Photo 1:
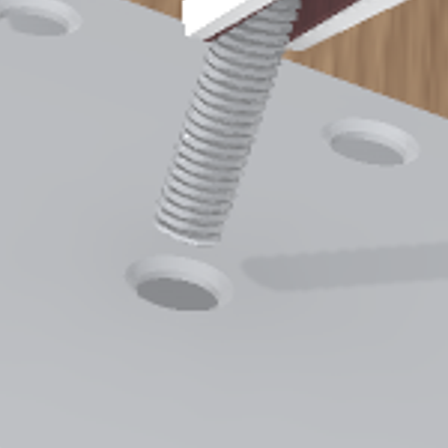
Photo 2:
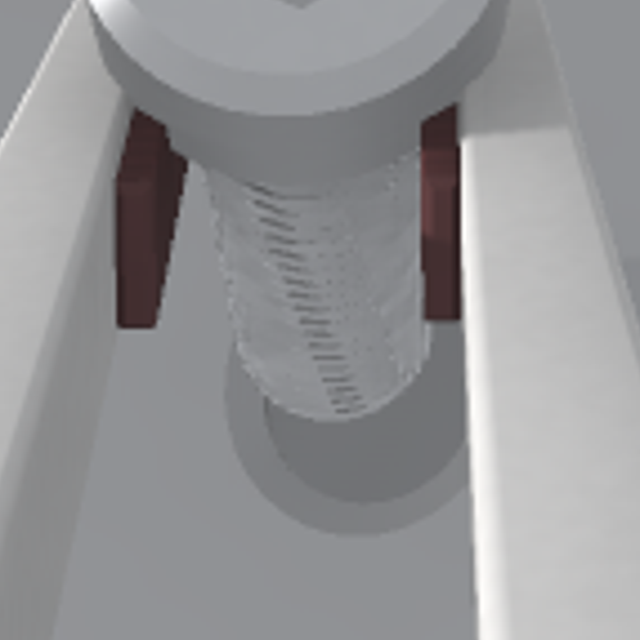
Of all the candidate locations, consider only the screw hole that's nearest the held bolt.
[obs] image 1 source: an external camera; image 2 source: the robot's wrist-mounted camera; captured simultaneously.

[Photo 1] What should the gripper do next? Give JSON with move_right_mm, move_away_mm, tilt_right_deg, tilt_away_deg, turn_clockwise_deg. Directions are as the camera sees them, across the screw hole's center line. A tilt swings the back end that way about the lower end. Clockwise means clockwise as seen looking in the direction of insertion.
{"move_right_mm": 0.4, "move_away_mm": -0.7, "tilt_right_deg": -7, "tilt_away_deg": -8, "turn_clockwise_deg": 0}
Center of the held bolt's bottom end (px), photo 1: [185, 231]
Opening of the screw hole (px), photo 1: [179, 283]
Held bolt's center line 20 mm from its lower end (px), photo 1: [231, 94]
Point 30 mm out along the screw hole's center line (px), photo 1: [216, 82]
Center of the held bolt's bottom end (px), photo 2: [334, 320]
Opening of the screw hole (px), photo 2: [366, 375]
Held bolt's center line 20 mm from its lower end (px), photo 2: [319, 165]
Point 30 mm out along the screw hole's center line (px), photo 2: [218, 195]
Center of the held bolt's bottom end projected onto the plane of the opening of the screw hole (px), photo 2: [365, 359]
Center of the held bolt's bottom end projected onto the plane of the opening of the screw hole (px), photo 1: [176, 280]
